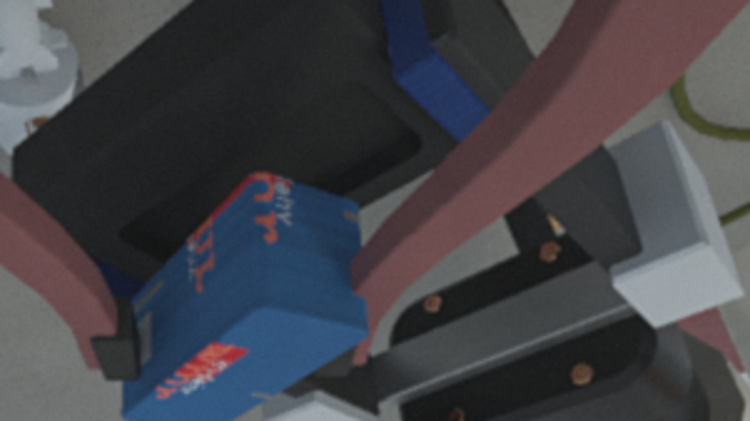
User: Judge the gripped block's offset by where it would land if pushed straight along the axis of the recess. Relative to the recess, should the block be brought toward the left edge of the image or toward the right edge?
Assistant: It should be brought toward the right edge.

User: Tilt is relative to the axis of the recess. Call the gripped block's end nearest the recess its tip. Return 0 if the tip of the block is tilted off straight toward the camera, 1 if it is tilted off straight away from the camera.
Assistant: 0

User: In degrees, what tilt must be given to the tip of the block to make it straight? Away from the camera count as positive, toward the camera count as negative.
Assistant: +3.8°

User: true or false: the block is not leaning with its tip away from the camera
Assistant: true

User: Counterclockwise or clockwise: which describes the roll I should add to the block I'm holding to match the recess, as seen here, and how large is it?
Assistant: Clockwise, 19.6°.

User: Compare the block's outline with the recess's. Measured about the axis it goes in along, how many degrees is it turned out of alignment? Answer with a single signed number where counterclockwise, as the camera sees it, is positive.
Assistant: +19.6 degrees

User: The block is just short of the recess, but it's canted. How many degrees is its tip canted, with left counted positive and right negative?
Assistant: -3.3°

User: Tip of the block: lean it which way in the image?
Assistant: Left

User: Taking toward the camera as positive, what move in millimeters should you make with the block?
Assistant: 2.9 mm

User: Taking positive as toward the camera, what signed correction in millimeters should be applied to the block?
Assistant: +2.9 mm

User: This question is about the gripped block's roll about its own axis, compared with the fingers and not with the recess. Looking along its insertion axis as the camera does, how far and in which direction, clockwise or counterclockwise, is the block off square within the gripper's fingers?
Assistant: It's 29.1° clockwise off square in the fingers.
